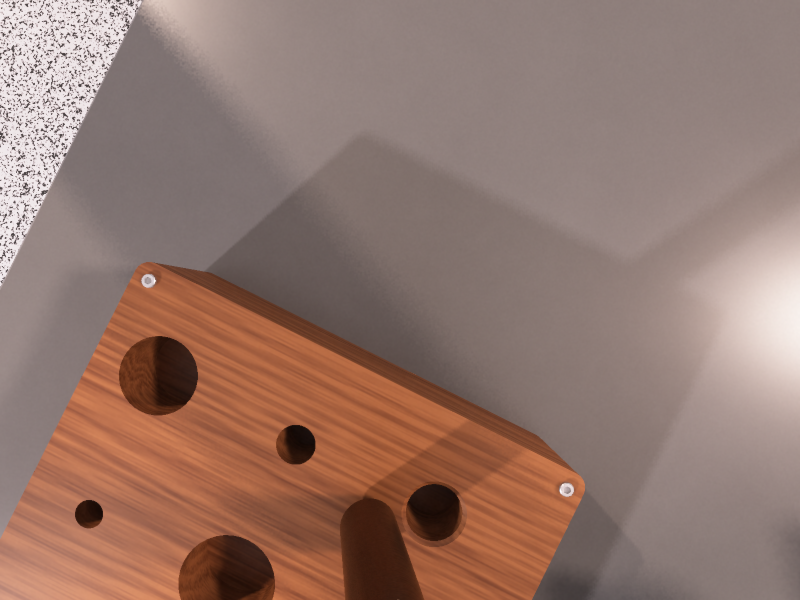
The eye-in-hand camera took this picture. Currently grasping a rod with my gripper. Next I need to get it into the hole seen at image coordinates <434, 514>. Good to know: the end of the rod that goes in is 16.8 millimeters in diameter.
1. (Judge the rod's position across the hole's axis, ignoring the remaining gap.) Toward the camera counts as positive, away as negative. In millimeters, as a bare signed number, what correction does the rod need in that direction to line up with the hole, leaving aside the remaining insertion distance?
2.8
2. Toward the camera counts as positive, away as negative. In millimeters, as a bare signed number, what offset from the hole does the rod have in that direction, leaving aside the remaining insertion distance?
-2.8
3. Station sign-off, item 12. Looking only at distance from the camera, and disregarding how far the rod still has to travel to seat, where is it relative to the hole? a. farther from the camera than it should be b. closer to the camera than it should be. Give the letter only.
a
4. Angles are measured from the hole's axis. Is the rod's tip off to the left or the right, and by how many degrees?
The left, 9°
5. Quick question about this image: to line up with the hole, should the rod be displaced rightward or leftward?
It should be displaced rightward.
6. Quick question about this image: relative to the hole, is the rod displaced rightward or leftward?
It's displaced leftward.
